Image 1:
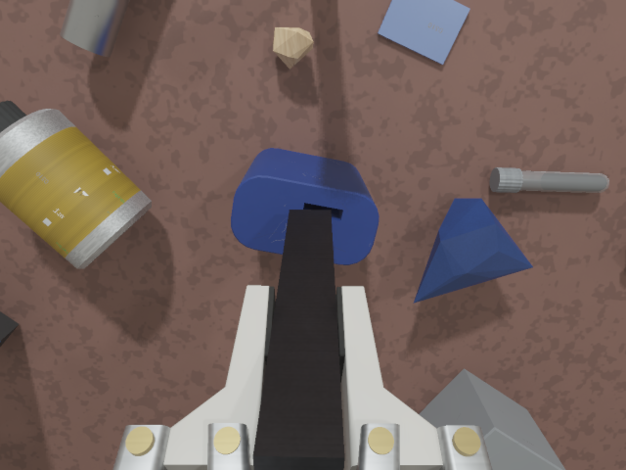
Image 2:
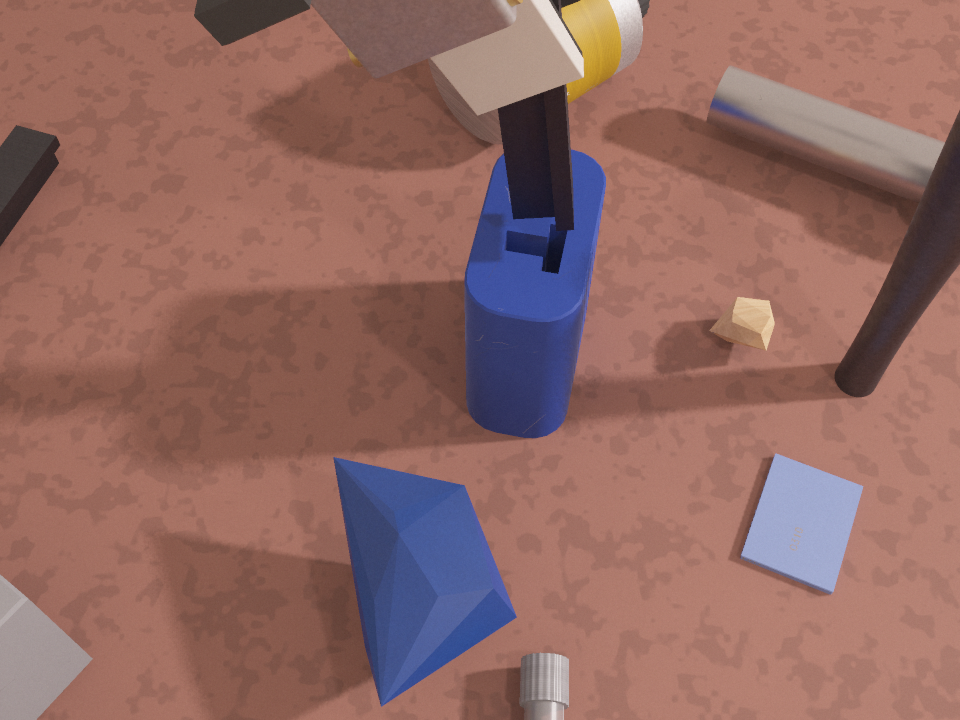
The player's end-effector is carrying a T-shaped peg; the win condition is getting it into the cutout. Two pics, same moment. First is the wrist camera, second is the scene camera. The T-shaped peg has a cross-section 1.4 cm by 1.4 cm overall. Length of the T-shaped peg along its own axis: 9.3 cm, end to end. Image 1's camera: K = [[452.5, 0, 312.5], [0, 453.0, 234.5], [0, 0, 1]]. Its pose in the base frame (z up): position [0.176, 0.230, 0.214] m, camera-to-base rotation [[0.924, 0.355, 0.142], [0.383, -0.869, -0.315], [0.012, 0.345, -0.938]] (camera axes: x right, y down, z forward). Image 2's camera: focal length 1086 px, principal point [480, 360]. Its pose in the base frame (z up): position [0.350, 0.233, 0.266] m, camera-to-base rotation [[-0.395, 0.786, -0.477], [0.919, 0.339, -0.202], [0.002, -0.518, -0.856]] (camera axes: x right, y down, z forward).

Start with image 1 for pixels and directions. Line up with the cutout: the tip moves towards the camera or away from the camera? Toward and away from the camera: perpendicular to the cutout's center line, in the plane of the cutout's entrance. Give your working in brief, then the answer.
Image 1: tip at [309, 228], cutout at [320, 224]
Image 2: tip at [543, 208], cutout at [533, 245]
Let g be the gap along the axis, d the offset away from image 1's camera, and s the offset to the right in image 1
s ≈ -3.6 mm
In image 1 it looks 1.0 mm out along the axis: 0.33 g + 0.95 d + 0.03 s = 1.0
In image 2 it looks 8.7 mm out along the axis: 0.61 g - 0.1 d - 0.79 s = 8.7
Solving: g = 9.3 mm, d = -2.1 mm
Final answer: Away
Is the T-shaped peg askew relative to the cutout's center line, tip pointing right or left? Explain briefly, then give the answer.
Tip at [309, 228]
50 mm back along its center line: [306, 319]
If it were straight, that would be at [311, 298]
The difference has a component of 6.4 px left
At about 4.14 px/mm, that's 6.4 / 4.14 = 1.5 mm
Its tail end leans asin(1.5 / 50) = 2° that way, so its tip points right
Final answer: Right
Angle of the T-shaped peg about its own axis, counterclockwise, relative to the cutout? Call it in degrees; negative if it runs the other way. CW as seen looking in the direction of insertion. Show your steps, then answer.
Across its tip, its midline runs from [289, 228] to [330, 228]
Matched to the cutout, that would run from [289, 224] to [329, 232]
So it's rolled about 10° counterclockwise
Final answer: 10
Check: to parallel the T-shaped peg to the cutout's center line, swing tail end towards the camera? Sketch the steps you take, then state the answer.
Tip at [309, 228]
50 mm back along its center line: [306, 319]
If it were straight, that would be at [311, 298]
The difference has a component of 21.5 px away from the camera
At about 3.66 px/mm, that's 21.5 / 3.66 = 5.9 mm
Its tail end leans asin(5.9 / 50) = 7° that way, so its tip points towards the camera
Final answer: Yes
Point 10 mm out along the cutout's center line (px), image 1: [320, 234]
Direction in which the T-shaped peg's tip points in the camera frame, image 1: [0.01, -0.45, 0.89]
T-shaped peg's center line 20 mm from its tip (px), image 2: [537, 147]
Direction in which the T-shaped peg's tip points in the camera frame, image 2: [0.12, 0.54, 0.84]
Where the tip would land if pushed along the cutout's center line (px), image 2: [541, 232]
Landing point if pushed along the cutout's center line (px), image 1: [309, 220]
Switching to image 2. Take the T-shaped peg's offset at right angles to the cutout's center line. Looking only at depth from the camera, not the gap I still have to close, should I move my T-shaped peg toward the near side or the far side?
Toward the near side.
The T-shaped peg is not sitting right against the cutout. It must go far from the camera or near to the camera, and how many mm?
Near to the camera, by 3.8 mm.
